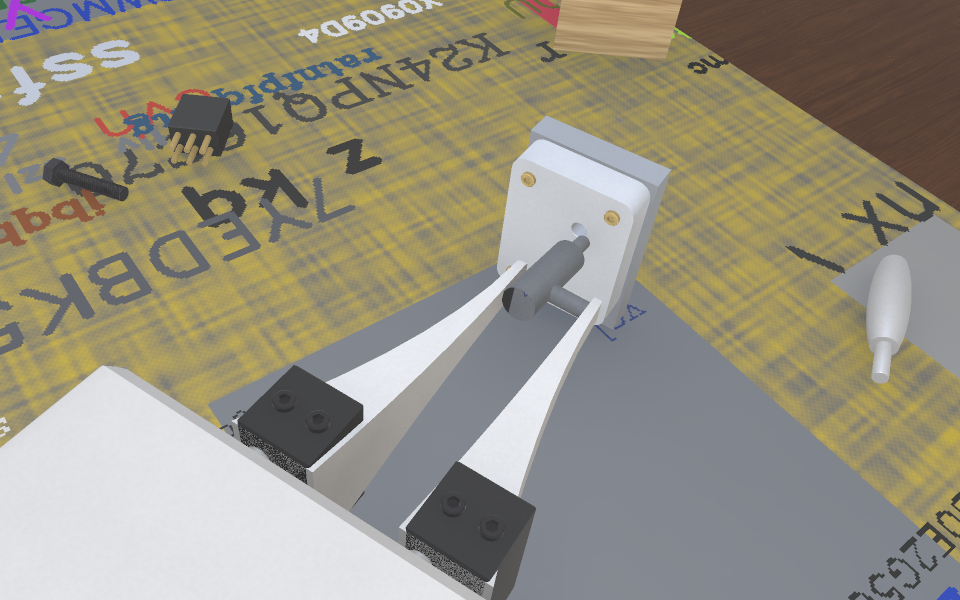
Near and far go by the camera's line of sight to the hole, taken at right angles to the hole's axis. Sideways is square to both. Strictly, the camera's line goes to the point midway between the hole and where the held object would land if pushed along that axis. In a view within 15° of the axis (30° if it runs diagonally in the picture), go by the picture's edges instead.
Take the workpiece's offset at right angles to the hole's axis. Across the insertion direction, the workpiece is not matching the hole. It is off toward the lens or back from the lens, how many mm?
Back from the lens, 2 mm.
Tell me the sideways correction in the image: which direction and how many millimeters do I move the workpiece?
Left, 3 mm
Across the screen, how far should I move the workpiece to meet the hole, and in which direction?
3 mm to the left
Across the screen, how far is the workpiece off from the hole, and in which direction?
3 mm to the right
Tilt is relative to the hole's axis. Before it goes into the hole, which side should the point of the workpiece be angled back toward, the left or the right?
It should be angled back toward the left.
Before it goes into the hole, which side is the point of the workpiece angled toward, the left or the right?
It's angled toward the right.
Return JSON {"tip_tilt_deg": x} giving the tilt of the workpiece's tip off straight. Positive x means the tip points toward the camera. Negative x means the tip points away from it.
{"tip_tilt_deg": -6}
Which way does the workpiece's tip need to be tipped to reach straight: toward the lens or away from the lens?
Toward the lens, by 6°.
